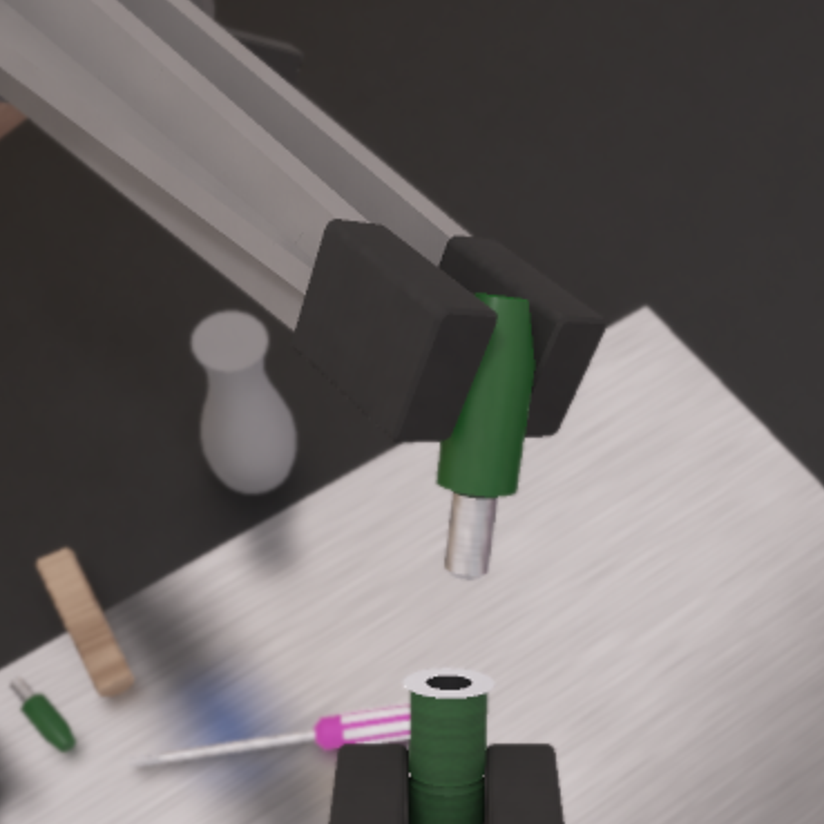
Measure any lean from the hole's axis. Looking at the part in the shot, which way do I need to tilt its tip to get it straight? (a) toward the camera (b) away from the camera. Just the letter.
a
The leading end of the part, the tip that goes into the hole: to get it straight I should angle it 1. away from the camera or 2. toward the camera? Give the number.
2
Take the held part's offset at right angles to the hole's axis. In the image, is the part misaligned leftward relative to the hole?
No
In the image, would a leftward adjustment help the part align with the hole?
Yes
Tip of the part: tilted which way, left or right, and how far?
5.6° to the left
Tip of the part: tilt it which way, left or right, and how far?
5.6° to the right
